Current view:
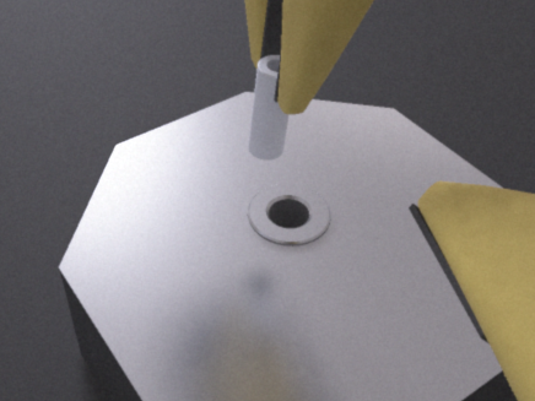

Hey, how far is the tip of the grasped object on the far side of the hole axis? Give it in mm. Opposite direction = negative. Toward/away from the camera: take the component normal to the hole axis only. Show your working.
Leading end at (265,148), hole at (289,211)
Gap along the axis ≈ 21.4 mm
Pushed straight in, it lands at (262,218)
Its miss has a component of 8.6 px nearer to the camera
Scale that way ≈ 3.18 px/mm
Offset = 8.6 / 3.18 = 2.7 mm
Answer: -2.7
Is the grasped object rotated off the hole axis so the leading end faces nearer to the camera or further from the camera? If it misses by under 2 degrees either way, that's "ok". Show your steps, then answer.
If it were straight, the grasped object would be seen about 49° from end-on
It's seen about 49° from end-on
Its back end leans 49 - 49 = 0°
Answer: ok
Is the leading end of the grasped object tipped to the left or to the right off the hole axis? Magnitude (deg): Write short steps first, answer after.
Leading end at (265,148)
20 mm back along its center line: (276,69)
If it were straight, that would be at (269,68)
The difference has a component of 7.9 px to the right
At about 5.3 px/mm, that's 7.9 / 5.3 = 1.5 mm
Its back end leans asin(1.5 / 20) = 4° that way, so its leading end points to the left
Answer: Left, 4 degrees
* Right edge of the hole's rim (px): (309,212)
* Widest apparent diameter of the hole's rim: 41 px
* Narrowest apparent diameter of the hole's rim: 29 px
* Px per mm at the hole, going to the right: 4.4
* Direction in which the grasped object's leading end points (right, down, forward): [-0.06, 0.74, 0.67]
